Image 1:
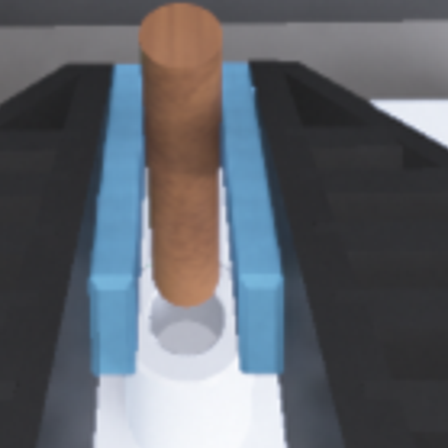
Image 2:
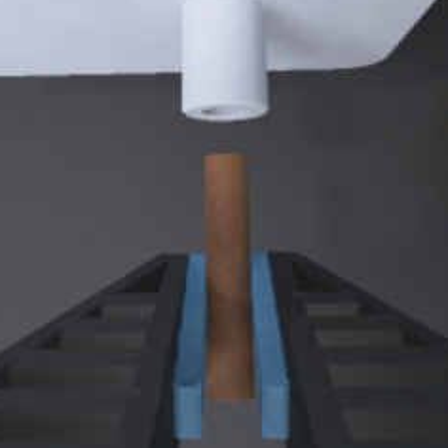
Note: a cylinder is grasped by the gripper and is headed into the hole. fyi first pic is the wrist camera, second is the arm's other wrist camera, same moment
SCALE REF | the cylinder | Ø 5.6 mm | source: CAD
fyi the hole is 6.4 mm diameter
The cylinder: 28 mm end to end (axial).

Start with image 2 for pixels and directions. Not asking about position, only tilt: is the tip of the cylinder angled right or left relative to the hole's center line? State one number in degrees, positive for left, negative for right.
0

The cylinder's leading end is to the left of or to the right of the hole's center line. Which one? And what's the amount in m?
0.0000 m

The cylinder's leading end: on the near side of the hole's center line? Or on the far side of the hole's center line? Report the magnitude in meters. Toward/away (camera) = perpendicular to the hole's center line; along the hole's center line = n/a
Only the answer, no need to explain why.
Far side, 0.0003 m
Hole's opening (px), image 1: [186, 315]
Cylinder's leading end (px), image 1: [185, 273]
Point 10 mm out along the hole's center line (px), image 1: [184, 246]
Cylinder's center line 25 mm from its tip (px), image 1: [181, 67]
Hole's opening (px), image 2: [225, 112]
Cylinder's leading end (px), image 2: [226, 156]
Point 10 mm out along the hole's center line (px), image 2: [227, 188]
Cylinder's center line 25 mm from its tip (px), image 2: [230, 365]
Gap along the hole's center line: 0.0058 m
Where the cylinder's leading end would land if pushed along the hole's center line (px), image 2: [225, 113]
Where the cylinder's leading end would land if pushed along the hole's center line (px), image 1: [186, 311]

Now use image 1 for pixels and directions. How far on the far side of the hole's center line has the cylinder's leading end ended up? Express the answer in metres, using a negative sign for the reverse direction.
0.0003
